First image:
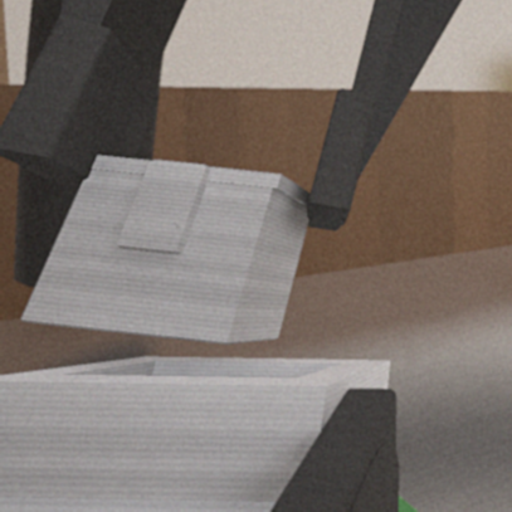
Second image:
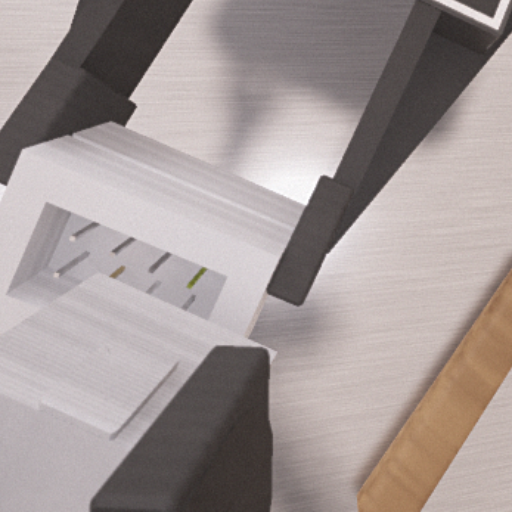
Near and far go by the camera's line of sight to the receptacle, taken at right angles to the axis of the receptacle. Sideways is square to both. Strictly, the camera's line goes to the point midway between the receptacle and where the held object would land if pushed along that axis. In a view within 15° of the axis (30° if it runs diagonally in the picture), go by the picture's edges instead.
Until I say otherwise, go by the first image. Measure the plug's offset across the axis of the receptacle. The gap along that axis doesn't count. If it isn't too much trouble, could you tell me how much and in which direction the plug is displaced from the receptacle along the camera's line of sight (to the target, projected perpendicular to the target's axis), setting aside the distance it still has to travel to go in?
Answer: 10 mm away from the camera

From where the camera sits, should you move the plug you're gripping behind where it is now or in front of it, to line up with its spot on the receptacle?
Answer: In front

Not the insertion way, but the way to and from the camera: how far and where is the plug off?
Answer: 10 mm too far from the camera

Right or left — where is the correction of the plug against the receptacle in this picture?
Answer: Right

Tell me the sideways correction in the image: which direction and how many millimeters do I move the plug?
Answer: Right, 8 mm

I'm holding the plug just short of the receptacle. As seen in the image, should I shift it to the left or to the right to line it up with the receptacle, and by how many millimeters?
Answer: To the right, 8 mm

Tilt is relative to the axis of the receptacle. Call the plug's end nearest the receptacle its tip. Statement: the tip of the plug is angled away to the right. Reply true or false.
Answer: false

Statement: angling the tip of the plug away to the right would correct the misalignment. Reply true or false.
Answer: true
